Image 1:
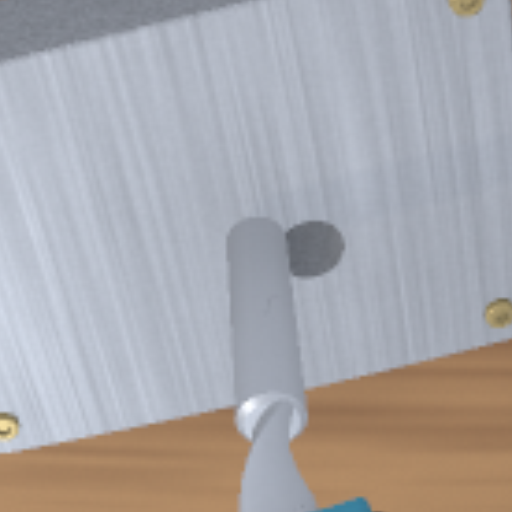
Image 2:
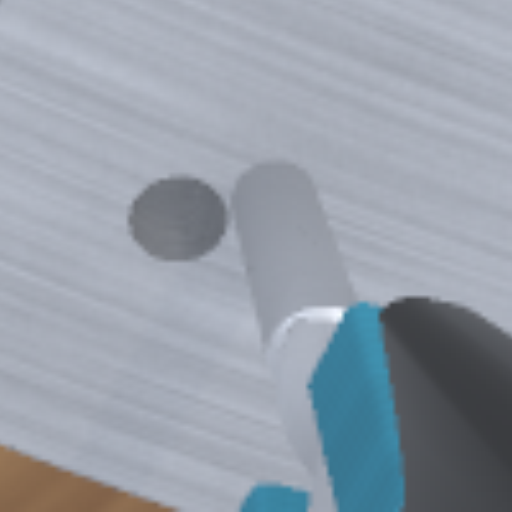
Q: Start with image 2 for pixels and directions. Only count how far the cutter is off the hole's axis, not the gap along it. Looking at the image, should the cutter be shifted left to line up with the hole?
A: Yes
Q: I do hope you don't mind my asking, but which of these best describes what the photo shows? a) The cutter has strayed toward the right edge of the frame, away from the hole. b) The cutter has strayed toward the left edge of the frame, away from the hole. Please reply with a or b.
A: a
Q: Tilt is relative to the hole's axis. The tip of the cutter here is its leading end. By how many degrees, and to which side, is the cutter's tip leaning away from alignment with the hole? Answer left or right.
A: 2.1 degrees, left
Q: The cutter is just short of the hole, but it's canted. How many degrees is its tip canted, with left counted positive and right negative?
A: +2.1°
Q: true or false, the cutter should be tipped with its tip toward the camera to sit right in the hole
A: true
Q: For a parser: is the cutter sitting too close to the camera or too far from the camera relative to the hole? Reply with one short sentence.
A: It is too close to the camera.
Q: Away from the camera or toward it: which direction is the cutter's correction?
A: Away from the camera.
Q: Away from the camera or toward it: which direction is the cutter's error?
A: Toward the camera.
